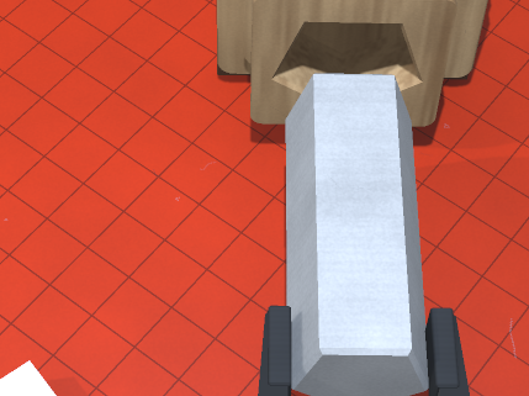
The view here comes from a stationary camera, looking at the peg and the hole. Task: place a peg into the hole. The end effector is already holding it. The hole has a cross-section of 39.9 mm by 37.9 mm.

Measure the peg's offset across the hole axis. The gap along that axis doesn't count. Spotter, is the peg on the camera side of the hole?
No
